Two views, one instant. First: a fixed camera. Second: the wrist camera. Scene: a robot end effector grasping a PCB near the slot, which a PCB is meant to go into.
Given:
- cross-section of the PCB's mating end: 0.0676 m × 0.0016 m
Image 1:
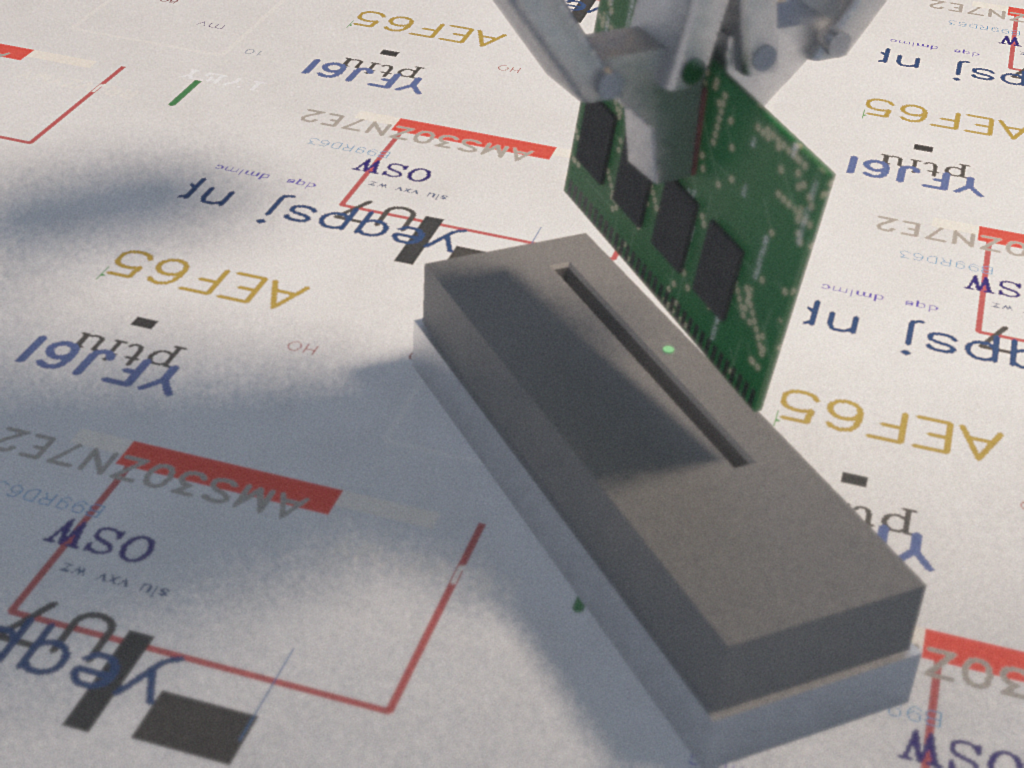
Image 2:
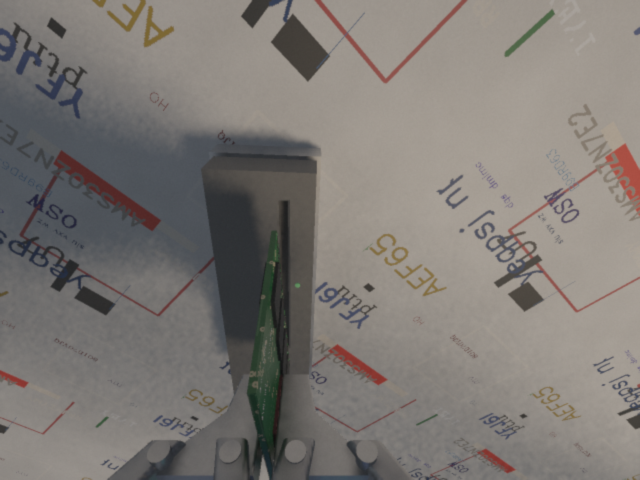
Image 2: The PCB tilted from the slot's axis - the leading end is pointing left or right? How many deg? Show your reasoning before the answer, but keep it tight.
Leading end at [282, 309]
30 mm back along its center line: [275, 393]
If it were straight, that would be at [271, 386]
The difference has a component of 5.5 px right
At about 3.7 px/mm, that's 5.5 / 3.7 = 1.5 mm
Its back end leans asin(1.5 / 30) = 3° that way, so its leading end points left
Final answer: left, 3°

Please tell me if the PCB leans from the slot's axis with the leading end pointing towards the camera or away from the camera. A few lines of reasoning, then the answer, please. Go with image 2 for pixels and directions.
Leading end at [282, 309]
30 mm back along its center line: [275, 393]
If it were straight, that would be at [271, 386]
The difference has a component of 7.7 px away from the camera
At about 2.31 px/mm, that's 7.7 / 2.31 = 3.3 mm
Its back end leans asin(3.3 / 30) = 6° that way, so its leading end points towards the camera
Final answer: towards

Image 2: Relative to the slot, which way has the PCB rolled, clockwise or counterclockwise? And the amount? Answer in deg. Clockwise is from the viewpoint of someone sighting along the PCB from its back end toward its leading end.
counterclockwise, 2°

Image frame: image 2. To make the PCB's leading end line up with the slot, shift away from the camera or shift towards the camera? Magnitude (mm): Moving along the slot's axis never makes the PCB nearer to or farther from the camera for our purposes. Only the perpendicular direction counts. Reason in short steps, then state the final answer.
Image 2: leading end at [282, 309], slot at [284, 284]
Image 1: leading end at [655, 293], slot at [644, 356]
Let g be the gap along the axis, d the offset away from image 2's camera, and s the offset to the right in image 2
s ≈ 0.6 mm
In image 2 it looks 8.6 mm out along the axis: 0.62 g + 0.78 d = 8.6
In image 1 it looks 11.5 mm out along the axis: 0.83 g - 0.5 d + 0.24 s = 11.5
Solving: g = 13.7 mm, d = 0.1 mm
Final answer: towards, 0.1 mm
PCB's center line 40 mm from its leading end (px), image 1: [702, 102]
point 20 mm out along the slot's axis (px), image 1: [655, 263]
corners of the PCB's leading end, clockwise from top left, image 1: [566, 195], [573, 193], [757, 406], [749, 408]
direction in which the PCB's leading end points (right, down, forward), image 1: [-0.14, 0.75, 0.64]
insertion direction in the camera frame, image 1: [-0.05, 0.82, 0.57]
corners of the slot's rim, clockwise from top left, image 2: [278, 201], [287, 201], [289, 347], [281, 346]
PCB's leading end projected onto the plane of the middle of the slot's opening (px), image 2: [285, 284]
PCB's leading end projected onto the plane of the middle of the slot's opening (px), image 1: [647, 356]

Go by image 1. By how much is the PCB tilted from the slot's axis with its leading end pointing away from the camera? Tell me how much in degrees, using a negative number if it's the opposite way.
+5

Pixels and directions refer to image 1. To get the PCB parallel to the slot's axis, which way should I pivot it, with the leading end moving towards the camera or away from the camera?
towards
